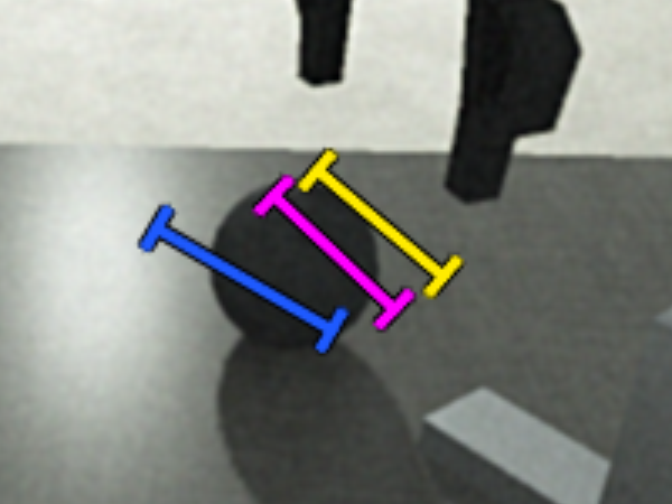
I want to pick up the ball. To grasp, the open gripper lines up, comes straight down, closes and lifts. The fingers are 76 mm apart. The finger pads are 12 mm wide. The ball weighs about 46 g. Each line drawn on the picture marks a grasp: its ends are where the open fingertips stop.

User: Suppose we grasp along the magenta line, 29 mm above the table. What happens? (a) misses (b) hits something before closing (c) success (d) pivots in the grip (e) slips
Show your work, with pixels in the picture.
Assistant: Open fingertips: (273, 195) and (394, 309)
Way in: clear.
The fingers overlap it by 22 mm from their tips.
Width at the pads: 49 mm
Once gripped, the pads press on it about 15° from head-on.
Weight: about 46 g
Center of mass: (293, 265), 13 mm horizontally from the middle of where it's gripped
The pads can hold that.
Answer: c
